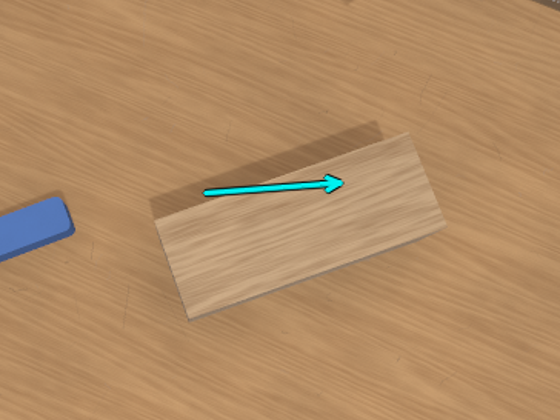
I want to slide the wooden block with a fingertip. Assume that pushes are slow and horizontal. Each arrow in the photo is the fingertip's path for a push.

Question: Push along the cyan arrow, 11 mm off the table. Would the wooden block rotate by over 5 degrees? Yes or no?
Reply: Yes

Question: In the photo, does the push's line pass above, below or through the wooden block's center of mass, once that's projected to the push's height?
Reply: Above it

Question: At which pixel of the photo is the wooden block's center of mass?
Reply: (293, 231)

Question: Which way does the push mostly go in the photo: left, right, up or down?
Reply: right

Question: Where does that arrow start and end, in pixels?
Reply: From (206, 193) to (339, 183)
